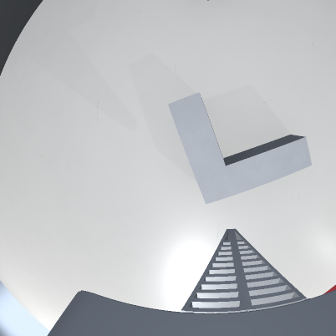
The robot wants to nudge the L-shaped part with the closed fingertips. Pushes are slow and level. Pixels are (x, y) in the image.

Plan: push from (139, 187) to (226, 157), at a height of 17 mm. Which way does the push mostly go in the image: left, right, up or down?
right

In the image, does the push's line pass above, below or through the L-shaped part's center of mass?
Through it

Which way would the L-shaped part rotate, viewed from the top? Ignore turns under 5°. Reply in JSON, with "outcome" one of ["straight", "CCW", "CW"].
{"outcome": "straight"}
